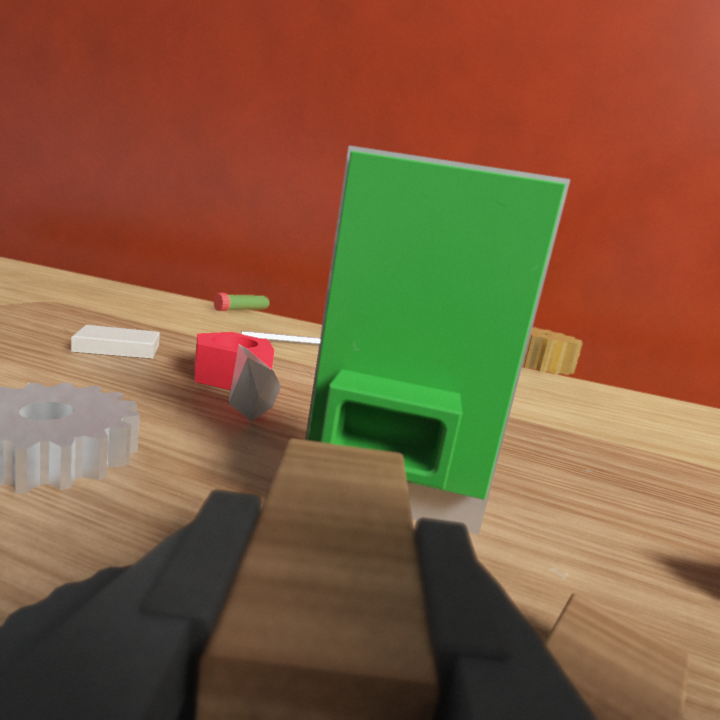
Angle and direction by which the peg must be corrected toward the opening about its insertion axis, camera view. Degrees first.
2° clockwise
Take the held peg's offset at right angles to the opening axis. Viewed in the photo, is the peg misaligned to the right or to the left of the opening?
Left
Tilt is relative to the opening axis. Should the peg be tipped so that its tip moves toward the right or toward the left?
Its tip should move toward the right.
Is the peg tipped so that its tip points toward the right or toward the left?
Its tip points toward the left.
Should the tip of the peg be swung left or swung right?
It should be swung right.
